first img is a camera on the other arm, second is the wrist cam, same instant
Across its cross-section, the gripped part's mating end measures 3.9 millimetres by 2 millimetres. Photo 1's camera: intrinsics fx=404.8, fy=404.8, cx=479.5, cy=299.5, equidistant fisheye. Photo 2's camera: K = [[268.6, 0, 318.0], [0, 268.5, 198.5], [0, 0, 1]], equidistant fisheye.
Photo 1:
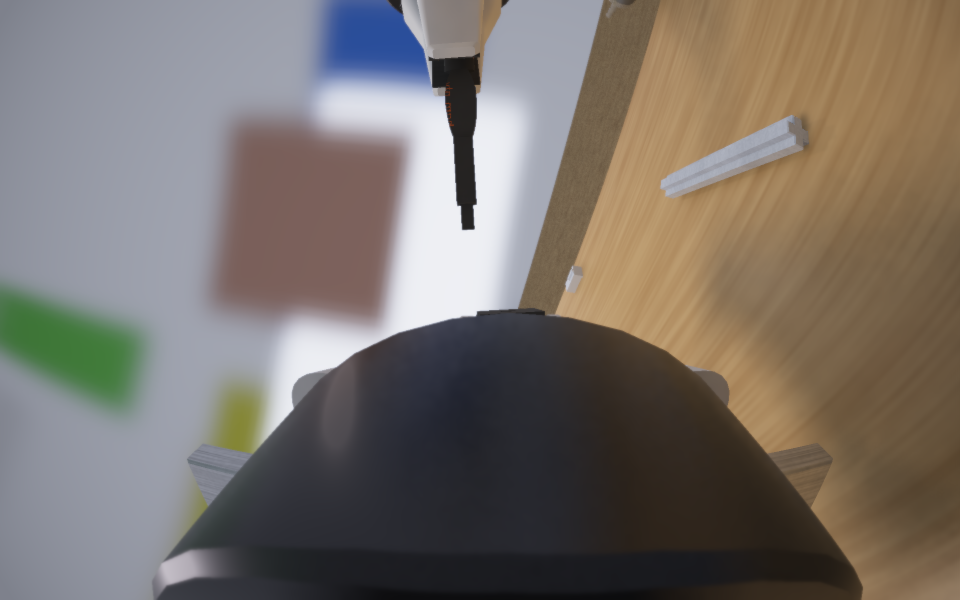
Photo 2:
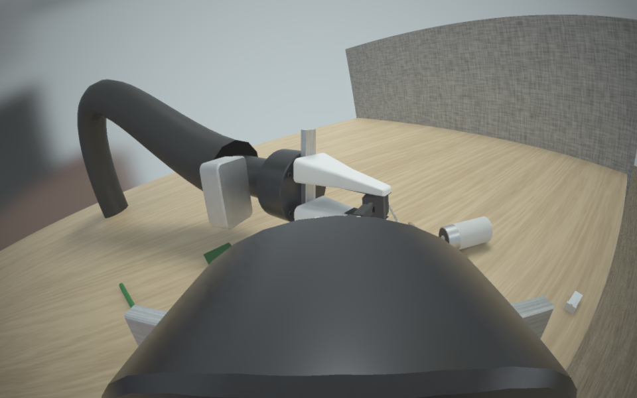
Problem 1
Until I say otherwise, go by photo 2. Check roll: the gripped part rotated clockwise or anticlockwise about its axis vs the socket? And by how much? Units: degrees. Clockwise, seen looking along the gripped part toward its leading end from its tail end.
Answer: Can't tell exactly from this view: somewhere between 36° clockwise and 9° anticlockwise. A closer look or another angle would help.
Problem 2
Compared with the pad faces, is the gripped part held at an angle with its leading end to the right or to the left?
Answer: right
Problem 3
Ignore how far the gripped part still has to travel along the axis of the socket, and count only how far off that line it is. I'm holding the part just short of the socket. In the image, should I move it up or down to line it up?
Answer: down
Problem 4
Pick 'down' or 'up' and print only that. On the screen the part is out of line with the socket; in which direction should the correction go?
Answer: down
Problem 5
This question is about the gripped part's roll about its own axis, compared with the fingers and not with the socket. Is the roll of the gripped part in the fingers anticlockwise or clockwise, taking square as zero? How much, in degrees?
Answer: Unclear from this view: probably between 20° clockwise and 25° anticlockwise. A closer look or another angle would help.
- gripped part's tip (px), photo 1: (468, 229)
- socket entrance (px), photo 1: (508, 311)
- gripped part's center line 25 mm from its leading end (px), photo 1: (463, 149)
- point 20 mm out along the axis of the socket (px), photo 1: (505, 241)
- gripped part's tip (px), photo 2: (371, 205)
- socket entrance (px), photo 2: (373, 209)
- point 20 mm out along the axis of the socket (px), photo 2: (366, 218)
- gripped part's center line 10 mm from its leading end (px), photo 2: (366, 210)
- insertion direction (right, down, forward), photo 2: [0.40, -0.26, 0.88]
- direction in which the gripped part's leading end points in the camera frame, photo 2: [0.43, -0.25, 0.87]
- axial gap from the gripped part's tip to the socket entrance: 24.4 mm
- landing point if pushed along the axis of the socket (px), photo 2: (378, 195)
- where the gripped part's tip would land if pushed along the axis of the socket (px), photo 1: (472, 311)
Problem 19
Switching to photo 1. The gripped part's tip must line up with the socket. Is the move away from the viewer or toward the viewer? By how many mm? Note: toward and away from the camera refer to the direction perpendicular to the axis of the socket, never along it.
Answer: 3.7 mm toward
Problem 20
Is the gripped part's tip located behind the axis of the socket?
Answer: yes
